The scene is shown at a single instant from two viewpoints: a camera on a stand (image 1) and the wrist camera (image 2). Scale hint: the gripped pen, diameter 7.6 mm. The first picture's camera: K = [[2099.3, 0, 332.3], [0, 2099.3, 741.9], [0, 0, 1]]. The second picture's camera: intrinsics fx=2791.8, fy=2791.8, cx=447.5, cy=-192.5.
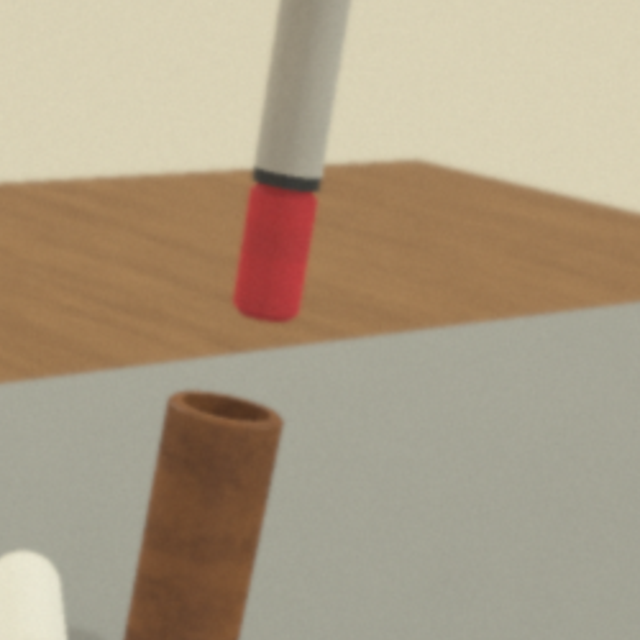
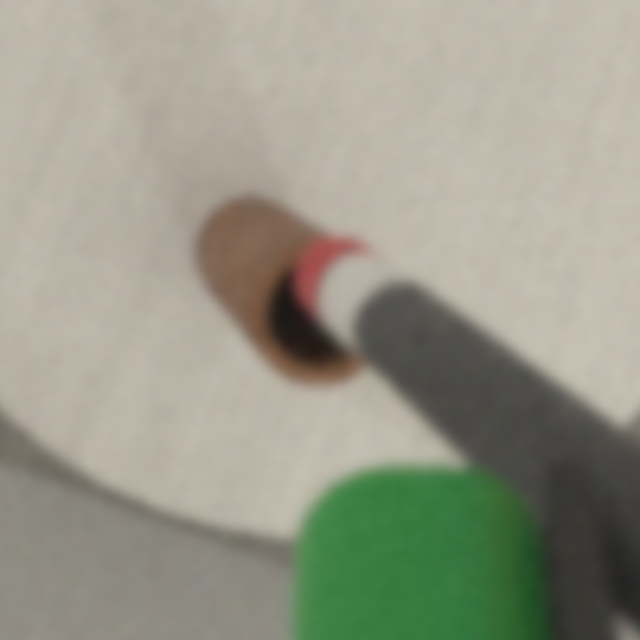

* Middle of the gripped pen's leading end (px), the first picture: (264, 316)
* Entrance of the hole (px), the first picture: (226, 407)
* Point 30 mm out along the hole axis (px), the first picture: (276, 149)
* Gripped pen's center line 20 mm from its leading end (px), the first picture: (293, 136)
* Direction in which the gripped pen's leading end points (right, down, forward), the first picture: [-0.17, 0.92, 0.36]
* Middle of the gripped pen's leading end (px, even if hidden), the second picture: (337, 276)
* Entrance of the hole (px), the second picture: (320, 313)
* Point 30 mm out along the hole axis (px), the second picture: (359, 347)
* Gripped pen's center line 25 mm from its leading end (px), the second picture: (379, 311)
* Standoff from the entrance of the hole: 12 mm
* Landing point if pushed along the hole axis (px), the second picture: (322, 265)
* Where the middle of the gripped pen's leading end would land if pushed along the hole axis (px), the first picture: (243, 419)

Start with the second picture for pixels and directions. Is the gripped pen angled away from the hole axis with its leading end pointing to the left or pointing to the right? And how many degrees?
1 degree left

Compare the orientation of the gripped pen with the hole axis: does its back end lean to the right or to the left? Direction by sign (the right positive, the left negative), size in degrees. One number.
+1

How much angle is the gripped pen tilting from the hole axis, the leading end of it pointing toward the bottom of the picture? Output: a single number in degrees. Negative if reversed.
-2

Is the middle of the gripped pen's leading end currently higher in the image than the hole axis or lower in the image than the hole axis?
Higher

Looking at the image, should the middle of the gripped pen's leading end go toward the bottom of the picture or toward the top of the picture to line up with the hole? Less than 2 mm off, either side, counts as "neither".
Down

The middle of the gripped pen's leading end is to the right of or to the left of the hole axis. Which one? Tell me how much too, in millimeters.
0 mm
